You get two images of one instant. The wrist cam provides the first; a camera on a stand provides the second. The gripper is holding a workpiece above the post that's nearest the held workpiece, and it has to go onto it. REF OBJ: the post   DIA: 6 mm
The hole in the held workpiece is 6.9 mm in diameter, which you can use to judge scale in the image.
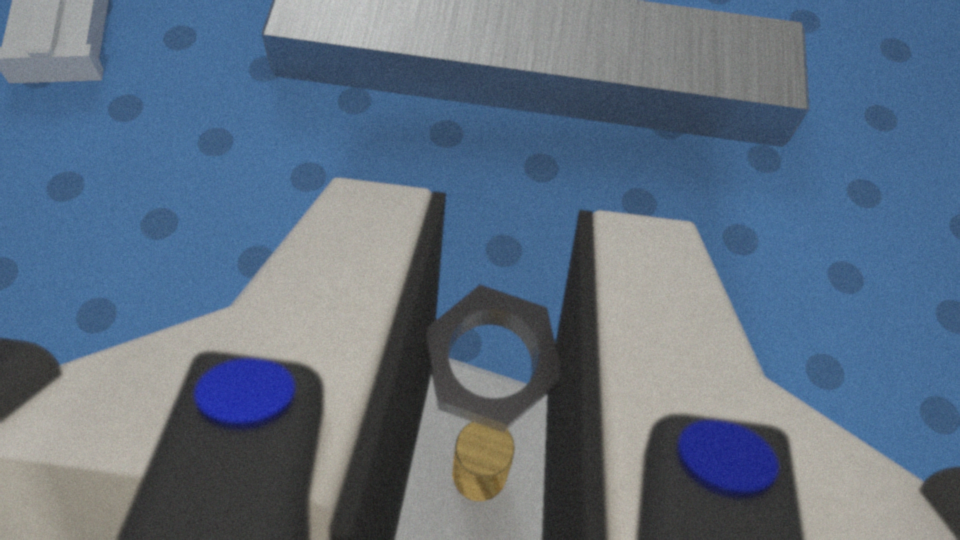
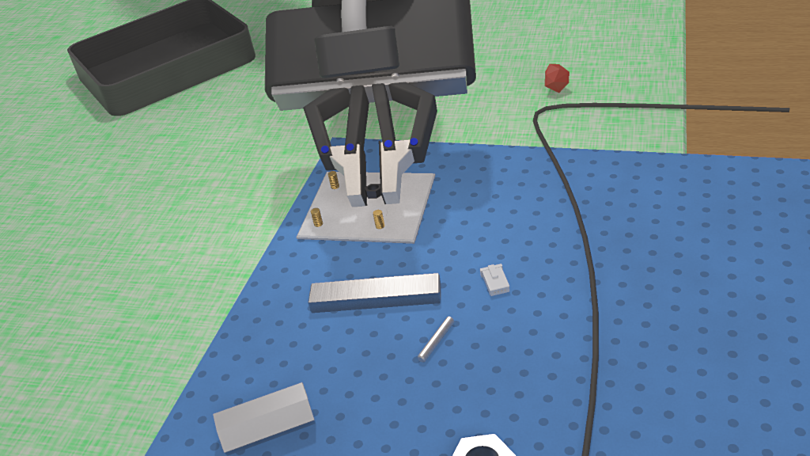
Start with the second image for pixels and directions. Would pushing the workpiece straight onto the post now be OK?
Not yet. Tilt the workpiece's top 10 degrees toward the viewer, pivoting on its bottom. Move the workpiece 3 mm away from the viewer. Then slide it straight on.
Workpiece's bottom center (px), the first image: [489, 365]
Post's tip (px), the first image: [485, 447]
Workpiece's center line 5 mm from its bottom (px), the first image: [493, 353]
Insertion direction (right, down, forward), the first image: [-0.05, 0.46, 0.89]
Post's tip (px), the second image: [377, 212]
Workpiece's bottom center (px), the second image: [374, 195]
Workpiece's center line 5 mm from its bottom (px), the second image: [373, 187]
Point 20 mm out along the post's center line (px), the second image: [372, 186]
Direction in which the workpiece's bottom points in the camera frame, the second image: [0.15, 0.86, 0.49]
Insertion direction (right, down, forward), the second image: [0.13, 0.77, 0.63]
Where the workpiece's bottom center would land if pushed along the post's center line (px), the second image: [378, 214]
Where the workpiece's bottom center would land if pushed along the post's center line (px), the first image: [480, 421]
